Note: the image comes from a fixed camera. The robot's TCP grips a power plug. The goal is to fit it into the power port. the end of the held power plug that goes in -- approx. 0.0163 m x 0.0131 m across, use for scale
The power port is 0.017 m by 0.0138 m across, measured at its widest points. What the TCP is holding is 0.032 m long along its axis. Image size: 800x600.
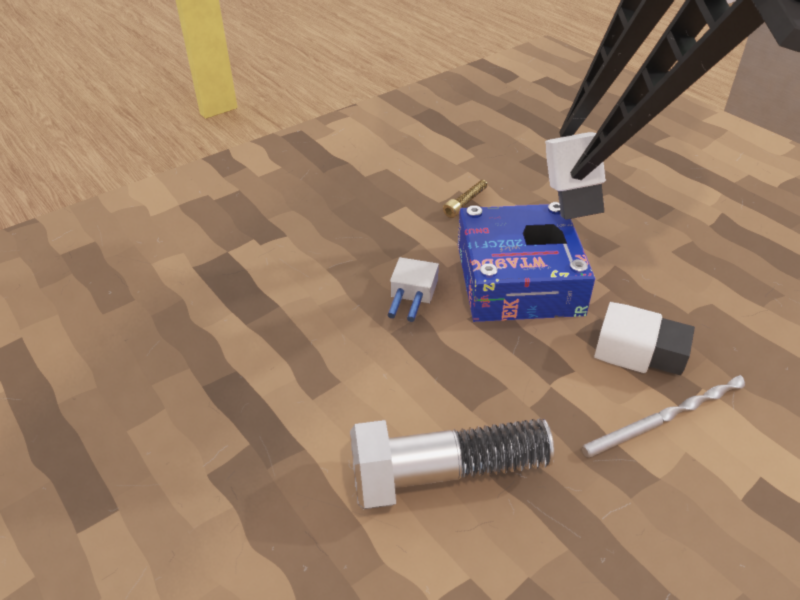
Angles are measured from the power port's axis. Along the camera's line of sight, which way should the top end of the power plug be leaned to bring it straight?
Toward the camera
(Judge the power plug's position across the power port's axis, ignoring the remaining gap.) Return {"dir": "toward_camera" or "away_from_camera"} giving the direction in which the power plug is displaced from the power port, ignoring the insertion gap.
{"dir": "away_from_camera"}
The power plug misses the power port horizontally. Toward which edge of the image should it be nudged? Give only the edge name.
left
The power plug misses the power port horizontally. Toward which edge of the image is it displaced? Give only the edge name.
right
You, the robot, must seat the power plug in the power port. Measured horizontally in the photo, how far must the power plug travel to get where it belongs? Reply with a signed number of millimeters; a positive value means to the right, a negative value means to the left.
-14 mm
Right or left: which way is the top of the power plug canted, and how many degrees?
Left, 16.8 degrees
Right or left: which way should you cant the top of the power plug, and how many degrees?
Right, 16.8 degrees
